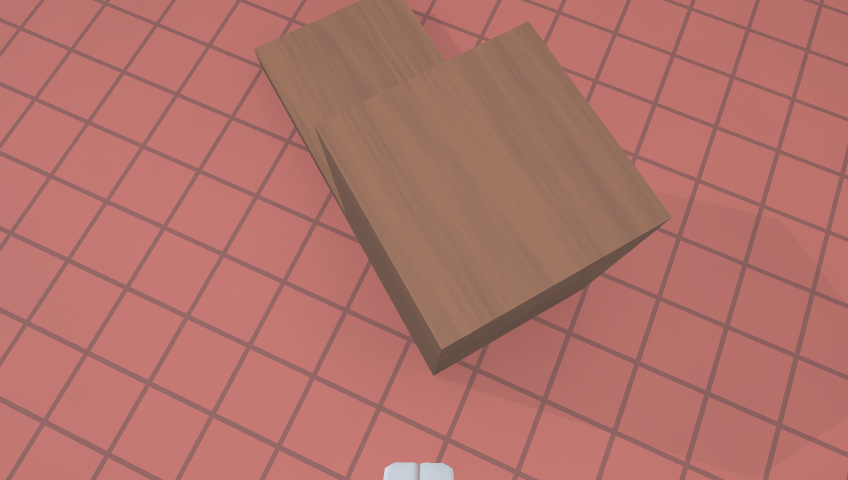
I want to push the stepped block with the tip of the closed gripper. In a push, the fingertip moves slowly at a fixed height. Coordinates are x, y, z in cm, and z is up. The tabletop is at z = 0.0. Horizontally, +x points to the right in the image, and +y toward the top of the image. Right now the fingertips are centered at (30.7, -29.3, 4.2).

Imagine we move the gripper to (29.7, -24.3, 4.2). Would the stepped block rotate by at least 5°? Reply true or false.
false
